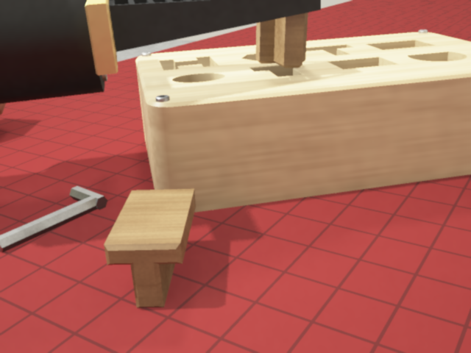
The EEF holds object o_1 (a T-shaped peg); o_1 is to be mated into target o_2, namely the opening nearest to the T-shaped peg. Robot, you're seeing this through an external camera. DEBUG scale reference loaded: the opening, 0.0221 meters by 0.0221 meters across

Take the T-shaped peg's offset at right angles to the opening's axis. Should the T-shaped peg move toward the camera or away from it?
away
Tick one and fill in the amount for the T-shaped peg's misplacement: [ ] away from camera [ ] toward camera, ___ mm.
Toward camera, 3 mm
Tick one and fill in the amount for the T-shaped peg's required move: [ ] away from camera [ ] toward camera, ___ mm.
Away from camera, 3 mm
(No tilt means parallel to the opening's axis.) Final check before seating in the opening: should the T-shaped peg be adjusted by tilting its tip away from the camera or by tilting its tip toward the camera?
It should be adjusted by tilting its tip 3° away from the camera.
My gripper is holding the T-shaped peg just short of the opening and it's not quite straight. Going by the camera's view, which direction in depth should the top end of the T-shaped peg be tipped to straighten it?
Toward the camera
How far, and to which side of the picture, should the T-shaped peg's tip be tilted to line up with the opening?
3° to the right
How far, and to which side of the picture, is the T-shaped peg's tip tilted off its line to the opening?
3° to the left
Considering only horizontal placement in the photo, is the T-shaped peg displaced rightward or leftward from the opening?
It's displaced rightward.
